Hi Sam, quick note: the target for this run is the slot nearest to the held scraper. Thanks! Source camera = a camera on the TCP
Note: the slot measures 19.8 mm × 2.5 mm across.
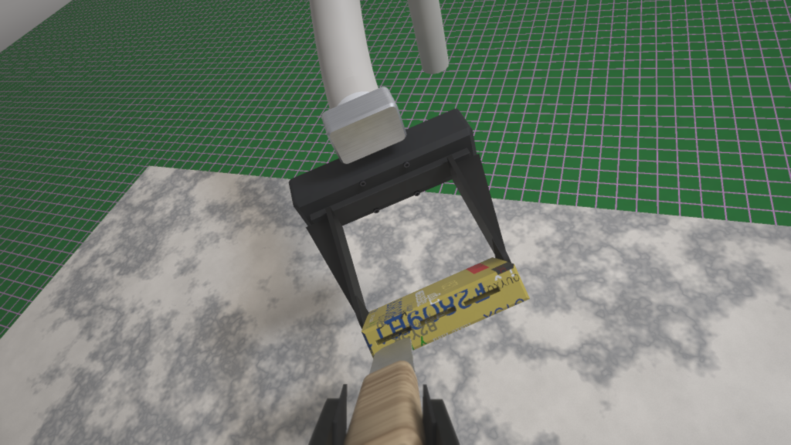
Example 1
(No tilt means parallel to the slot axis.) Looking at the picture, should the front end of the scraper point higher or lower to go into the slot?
higher
